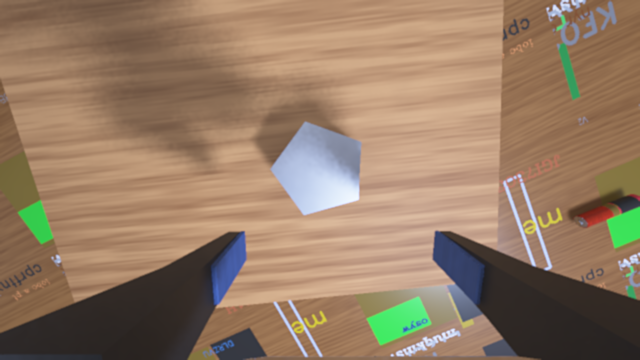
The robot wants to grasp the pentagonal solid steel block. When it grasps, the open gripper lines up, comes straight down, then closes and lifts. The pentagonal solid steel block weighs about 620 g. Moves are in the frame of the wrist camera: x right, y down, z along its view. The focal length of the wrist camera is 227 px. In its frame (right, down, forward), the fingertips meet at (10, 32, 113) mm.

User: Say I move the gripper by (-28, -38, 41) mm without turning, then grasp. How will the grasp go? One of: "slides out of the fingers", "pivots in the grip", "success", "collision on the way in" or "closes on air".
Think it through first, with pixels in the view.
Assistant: Open fingertips: (225, 171) and (362, 171)
Their height above the table: 25 mm
Way in: clear.
The fingers overlap it by 9 mm from their tips.
Width at the pads: 56 mm
Once gripped, the pads press on it head-on.
Weight: about 620 g
Center of mass: (319, 167), 3 mm horizontally from the middle of where it's gripped
The pads can hold that.
Answer: success
